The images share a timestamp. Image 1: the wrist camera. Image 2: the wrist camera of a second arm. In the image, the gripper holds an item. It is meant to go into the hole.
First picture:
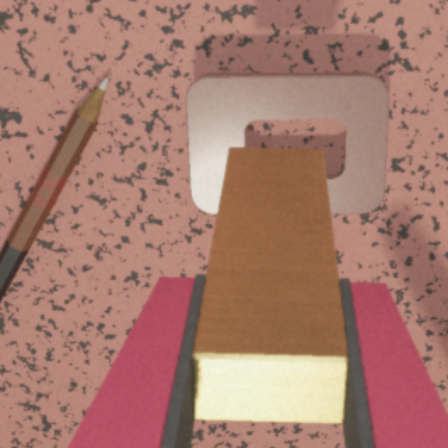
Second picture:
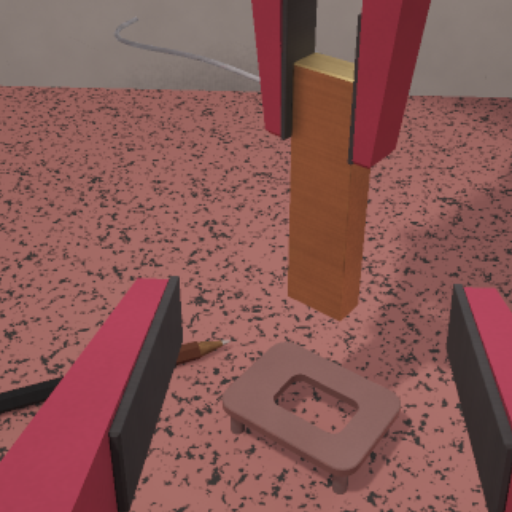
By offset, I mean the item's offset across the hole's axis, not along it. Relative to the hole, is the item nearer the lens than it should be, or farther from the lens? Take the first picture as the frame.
Nearer

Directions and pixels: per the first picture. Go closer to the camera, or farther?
Farther.

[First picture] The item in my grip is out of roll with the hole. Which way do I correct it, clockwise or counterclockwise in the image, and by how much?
Counterclockwise, by 2°.

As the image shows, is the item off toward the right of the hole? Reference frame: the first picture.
No

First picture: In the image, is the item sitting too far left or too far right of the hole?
Left
